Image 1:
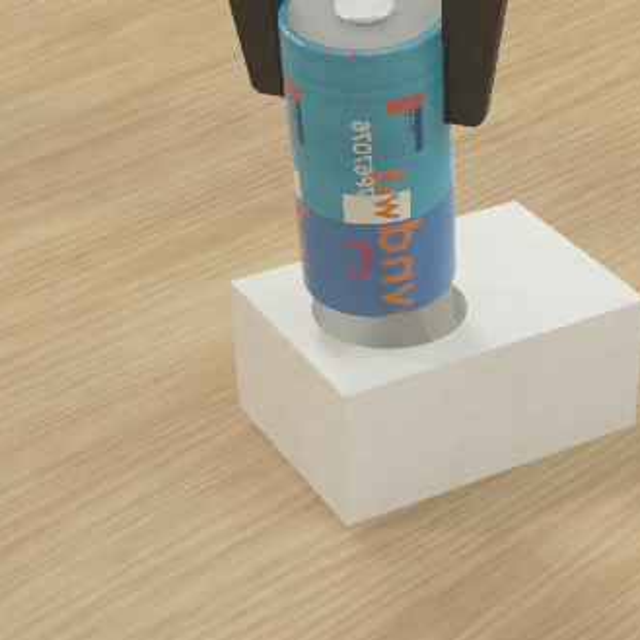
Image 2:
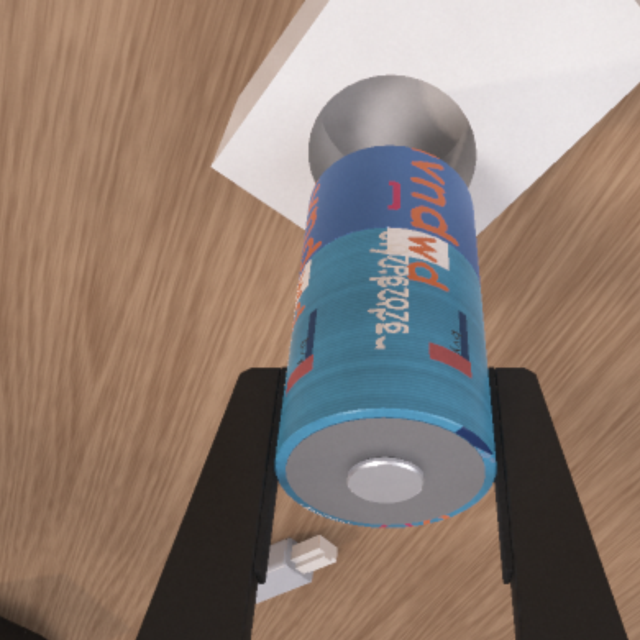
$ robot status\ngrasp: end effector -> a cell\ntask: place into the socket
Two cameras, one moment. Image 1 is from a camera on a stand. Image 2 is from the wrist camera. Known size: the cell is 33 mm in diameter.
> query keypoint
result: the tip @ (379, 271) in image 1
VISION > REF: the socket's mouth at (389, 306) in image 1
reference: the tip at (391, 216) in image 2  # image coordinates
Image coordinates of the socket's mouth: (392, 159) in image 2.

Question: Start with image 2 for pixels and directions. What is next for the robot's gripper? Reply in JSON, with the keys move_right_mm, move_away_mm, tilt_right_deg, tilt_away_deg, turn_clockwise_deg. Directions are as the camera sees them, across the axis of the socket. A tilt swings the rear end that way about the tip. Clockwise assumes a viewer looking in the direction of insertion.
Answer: {"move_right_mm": -0.2, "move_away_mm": -6.0, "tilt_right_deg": -1, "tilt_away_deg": -7, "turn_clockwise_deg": 0}
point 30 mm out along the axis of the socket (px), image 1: (388, 183)
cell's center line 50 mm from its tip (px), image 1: (367, 62)
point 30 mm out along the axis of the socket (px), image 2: (389, 240)
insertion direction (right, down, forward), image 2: [0.00, -0.70, 0.71]
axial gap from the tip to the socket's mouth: 1.2 cm
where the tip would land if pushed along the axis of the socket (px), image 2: (392, 185)
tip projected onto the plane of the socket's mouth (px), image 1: (379, 320)
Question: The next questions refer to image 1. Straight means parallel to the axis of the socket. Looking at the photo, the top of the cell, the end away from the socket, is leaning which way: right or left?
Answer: left
